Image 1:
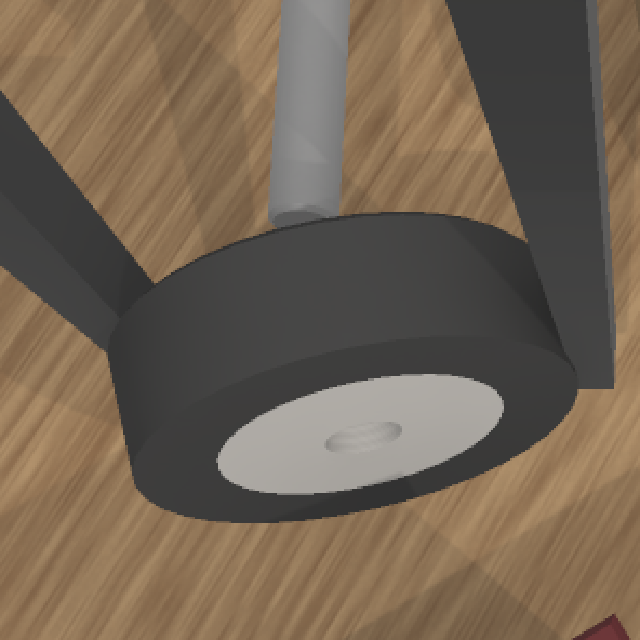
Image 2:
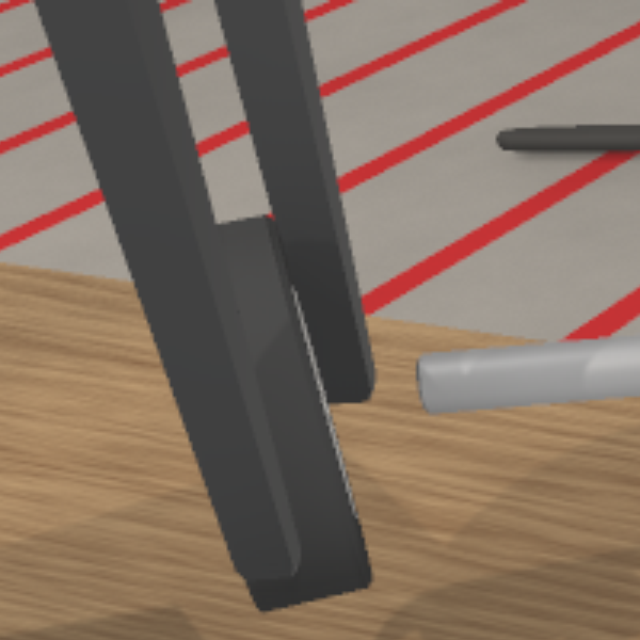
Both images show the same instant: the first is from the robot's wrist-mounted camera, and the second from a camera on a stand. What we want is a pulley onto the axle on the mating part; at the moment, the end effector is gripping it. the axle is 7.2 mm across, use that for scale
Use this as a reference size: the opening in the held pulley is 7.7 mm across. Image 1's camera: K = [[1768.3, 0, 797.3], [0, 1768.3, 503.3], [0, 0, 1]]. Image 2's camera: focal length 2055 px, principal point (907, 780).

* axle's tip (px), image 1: (303, 224)
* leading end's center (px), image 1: (334, 318)
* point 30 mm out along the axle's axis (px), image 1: (287, 497)
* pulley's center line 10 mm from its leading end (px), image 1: (356, 406)
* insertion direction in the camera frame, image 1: [-0.03, -0.95, 0.30]
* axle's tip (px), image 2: (422, 384)
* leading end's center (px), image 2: (325, 403)
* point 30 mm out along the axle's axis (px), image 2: (173, 406)
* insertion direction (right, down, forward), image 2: [1.00, -0.09, 0.00]
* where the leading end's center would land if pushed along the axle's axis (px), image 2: (417, 395)
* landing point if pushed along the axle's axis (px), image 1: (339, 221)

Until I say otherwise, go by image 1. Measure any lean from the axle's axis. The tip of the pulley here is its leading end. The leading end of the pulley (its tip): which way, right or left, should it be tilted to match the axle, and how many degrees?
Right, 15°

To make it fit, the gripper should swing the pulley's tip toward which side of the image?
Right

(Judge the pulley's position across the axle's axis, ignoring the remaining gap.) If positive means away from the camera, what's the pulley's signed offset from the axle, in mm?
-1 mm

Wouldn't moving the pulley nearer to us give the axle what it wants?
No

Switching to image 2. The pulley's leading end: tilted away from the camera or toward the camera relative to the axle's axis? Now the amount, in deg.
away, 13°
